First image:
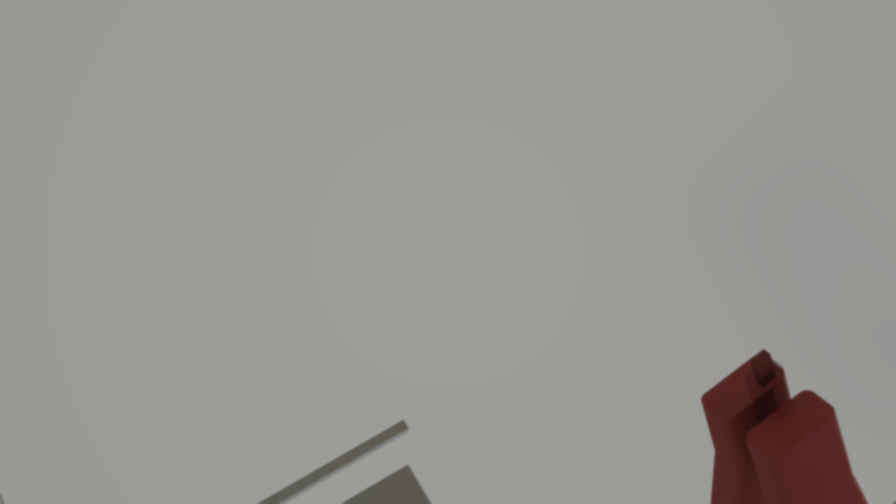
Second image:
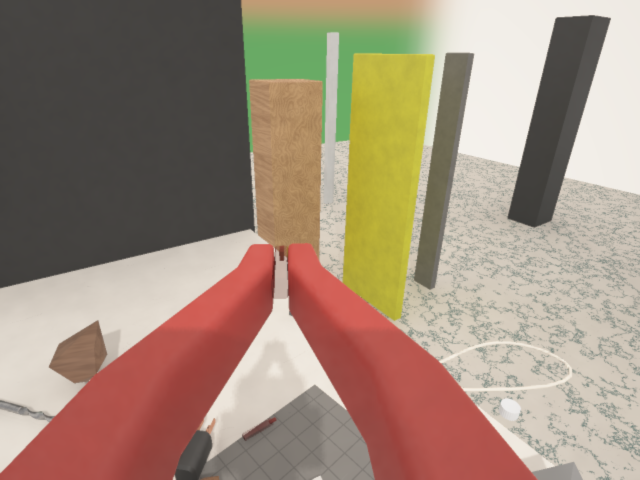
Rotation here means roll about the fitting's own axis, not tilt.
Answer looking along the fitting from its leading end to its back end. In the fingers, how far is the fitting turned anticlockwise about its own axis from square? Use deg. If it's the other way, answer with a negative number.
0
